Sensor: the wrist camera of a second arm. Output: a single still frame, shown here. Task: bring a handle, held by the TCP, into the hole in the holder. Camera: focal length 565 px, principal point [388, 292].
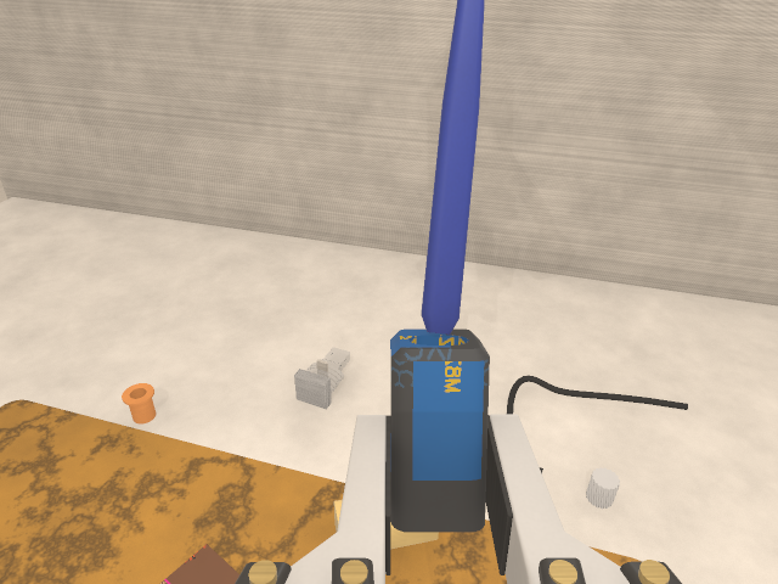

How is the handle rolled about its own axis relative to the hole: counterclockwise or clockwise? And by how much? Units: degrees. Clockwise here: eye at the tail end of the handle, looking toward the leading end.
counterclockwise, 15°
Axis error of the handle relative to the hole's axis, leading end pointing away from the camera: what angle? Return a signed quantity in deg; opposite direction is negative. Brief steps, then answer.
If it were straight, the handle would be seen about 76° from end-on
It's seen about 90° from end-on
Its tail end leans 90 - 76 = 14° away from the camera, so its leading end points toward the camera
Final answer: -14
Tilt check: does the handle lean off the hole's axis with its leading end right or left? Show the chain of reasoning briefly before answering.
Leading end at [438, 333]
50 mm back along its center line: [458, 129]
If it were straight, that would be at [441, 115]
The difference has a component of 18.1 px right
At about 4.29 px/mm, that's 18.1 / 4.29 = 4.2 mm
Its tail end leans asin(4.2 / 50) = 5° that way, so its leading end points left
Final answer: left
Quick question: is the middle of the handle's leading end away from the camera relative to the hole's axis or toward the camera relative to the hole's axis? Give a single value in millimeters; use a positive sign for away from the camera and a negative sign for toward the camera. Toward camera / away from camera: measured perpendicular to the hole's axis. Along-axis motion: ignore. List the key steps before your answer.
Leading end at [438, 333], hole at [438, 340]
Gap along the axis ≈ 0.7 mm
Pushed straight in, it lands at [438, 336]
Its miss has a component of 3.6 px away from the camera
Scale that way ≈ 1.05 px/mm
Offset = 3.6 / 1.05 = 3.4 mm
Final answer: 3.4
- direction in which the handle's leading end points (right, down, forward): [-0.10, 0.99, -0.07]
